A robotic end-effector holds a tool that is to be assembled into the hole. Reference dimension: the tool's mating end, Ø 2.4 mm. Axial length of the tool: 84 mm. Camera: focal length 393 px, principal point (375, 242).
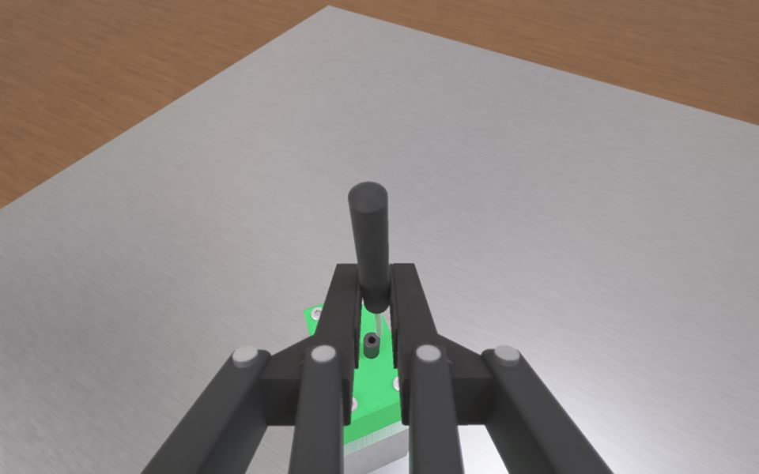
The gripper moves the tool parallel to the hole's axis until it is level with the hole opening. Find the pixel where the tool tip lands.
(378, 346)

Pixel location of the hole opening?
(371, 339)

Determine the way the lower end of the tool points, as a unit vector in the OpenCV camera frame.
[0.04, 0.55, 0.84]

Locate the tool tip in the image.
(379, 336)

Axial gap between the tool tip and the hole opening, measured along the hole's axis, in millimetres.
8.8 mm

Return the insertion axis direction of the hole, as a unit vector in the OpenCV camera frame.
[-0.03, 0.61, 0.79]

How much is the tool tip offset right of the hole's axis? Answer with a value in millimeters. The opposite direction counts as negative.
2.9

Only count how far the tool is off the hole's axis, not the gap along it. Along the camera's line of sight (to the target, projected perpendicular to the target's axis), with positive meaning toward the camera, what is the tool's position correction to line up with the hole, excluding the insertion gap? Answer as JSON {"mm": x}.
{"mm": -2.7}

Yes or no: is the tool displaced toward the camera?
Yes

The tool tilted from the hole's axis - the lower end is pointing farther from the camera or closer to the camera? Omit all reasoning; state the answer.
Farther
